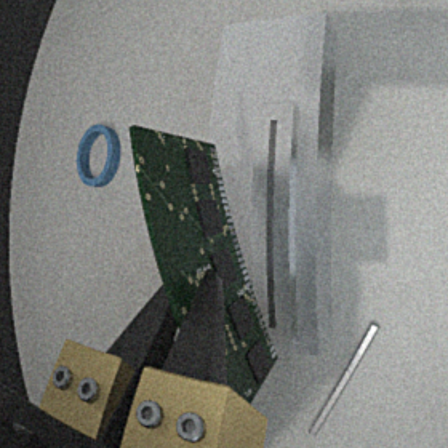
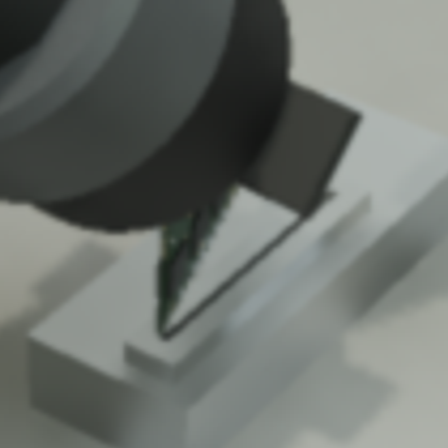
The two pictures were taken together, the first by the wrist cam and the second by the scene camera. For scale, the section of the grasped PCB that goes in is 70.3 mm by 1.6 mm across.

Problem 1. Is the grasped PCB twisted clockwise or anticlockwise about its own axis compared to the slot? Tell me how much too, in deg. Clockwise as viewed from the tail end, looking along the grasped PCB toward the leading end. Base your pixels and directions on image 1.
anticlockwise, 15 degrees
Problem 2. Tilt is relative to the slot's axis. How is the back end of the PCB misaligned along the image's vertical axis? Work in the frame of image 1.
Tilted down
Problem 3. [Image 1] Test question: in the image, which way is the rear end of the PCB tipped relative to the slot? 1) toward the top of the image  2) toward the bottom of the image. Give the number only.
2
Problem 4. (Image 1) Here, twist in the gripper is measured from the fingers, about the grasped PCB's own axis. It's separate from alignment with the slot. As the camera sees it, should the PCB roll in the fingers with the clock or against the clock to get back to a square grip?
with the clock
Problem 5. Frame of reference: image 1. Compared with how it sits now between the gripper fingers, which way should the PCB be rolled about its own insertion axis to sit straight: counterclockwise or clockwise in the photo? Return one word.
clockwise
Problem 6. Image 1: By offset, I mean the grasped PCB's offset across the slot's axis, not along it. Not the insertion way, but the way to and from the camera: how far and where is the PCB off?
7 mm too far from the camera
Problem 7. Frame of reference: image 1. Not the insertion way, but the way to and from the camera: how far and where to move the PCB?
7 mm closer to the camera
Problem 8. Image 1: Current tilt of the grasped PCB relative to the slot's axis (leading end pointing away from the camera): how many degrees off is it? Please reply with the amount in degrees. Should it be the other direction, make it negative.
+5
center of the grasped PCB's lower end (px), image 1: x=240, y=255
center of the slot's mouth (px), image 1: x=269, y=225
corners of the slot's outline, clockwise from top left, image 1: x=270, y=121, x=277, y=120, x=276, y=327, x=269, y=326
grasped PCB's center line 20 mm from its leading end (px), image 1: x=211, y=269
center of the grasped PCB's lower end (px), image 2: x=213, y=233
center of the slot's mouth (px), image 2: x=253, y=262
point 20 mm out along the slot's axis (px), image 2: x=255, y=192
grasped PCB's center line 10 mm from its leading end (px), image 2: x=215, y=201
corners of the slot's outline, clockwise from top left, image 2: x=160, y=337, x=329, y=189, x=338, y=193, x=169, y=341
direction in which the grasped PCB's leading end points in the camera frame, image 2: [-0.06, 0.67, 0.74]
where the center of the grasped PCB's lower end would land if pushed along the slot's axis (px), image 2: x=212, y=274
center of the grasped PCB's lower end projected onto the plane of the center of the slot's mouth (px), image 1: x=256, y=252
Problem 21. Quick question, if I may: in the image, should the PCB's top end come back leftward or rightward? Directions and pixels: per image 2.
It should come back 2° leftward.
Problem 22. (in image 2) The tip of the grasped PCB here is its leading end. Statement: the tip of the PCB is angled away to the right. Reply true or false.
false
